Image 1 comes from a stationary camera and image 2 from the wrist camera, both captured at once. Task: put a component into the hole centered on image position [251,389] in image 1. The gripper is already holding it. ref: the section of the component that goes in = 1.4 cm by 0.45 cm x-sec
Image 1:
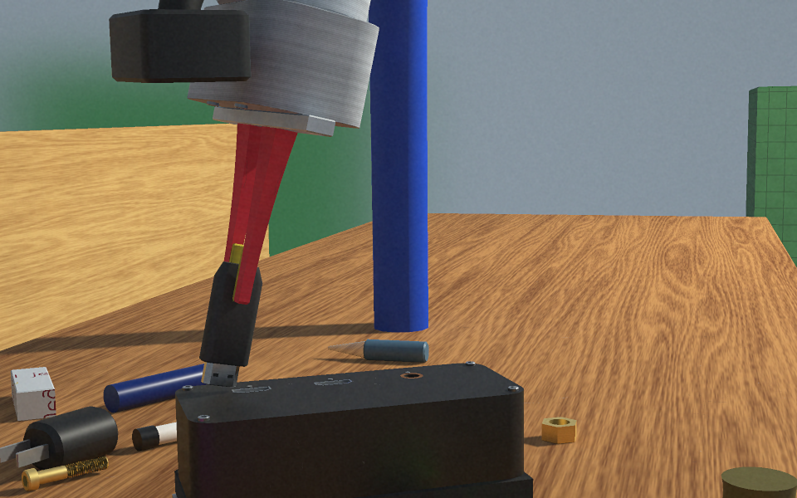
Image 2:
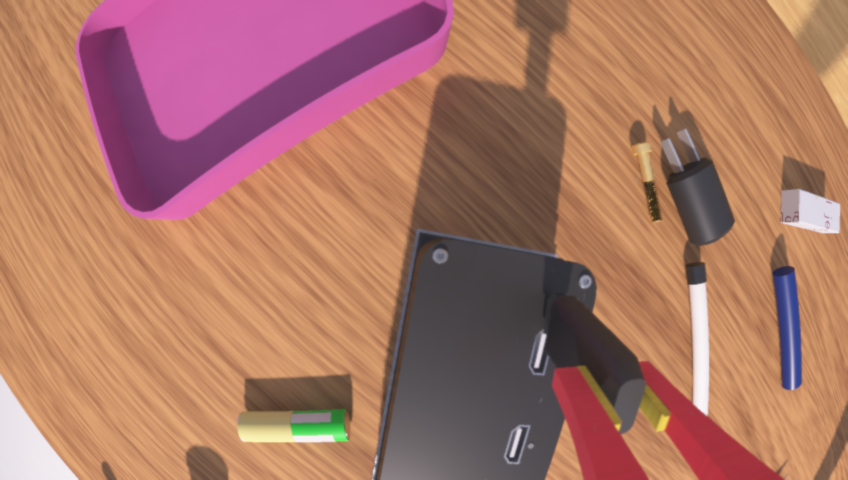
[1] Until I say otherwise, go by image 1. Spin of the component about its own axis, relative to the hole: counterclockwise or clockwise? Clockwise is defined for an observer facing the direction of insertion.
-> counterclockwise
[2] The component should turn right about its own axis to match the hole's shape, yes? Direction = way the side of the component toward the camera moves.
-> no
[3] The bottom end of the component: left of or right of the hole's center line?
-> left
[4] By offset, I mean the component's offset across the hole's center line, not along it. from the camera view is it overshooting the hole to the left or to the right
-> to the left
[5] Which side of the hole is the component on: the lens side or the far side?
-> the lens side
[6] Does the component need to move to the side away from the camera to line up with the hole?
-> Yes
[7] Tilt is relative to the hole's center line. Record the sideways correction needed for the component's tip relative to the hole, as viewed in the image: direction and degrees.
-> Right, 12°
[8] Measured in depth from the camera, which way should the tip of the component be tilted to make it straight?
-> Away from the camera
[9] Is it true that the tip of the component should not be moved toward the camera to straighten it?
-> Yes
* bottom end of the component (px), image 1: (219, 385)
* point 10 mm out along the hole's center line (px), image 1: (251, 365)
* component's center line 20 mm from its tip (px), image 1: (228, 336)
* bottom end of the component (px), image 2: (551, 313)
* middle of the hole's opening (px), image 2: (541, 351)
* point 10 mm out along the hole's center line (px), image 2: (551, 361)
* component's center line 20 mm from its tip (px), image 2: (576, 344)
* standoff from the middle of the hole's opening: 3.4 mm
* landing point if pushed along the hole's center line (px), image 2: (548, 311)
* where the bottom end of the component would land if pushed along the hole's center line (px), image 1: (219, 393)
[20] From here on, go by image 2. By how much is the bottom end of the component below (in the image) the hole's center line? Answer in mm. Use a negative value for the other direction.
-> -13.1
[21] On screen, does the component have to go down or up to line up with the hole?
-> Down
